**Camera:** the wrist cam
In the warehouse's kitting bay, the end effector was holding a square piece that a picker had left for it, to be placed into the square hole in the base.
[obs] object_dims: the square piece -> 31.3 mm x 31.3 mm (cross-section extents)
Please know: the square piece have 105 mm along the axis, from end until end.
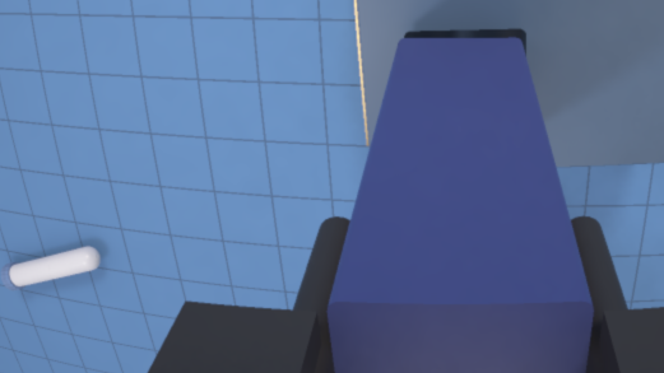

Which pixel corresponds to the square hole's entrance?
[466, 86]
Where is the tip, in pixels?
[460, 96]
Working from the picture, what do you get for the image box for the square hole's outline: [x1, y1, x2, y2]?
[403, 28, 526, 140]
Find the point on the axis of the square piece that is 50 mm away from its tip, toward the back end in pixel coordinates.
[460, 191]
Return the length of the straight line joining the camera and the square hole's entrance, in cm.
19.0 cm
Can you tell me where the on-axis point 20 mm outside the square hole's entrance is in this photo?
[464, 118]
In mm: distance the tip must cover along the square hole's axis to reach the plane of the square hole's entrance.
6.4 mm
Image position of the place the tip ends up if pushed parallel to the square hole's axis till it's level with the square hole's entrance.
[461, 86]
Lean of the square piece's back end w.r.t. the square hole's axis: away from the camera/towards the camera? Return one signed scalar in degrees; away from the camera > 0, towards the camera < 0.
-1.9
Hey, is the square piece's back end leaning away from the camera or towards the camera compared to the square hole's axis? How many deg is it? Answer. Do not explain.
towards, 1.9°
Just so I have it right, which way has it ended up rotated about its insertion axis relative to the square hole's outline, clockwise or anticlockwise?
Clockwise
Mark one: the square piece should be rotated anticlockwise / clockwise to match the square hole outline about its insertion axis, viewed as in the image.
anticlockwise
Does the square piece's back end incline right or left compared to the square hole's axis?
right
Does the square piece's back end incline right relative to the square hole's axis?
yes
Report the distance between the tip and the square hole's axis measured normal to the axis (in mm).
1.5 mm
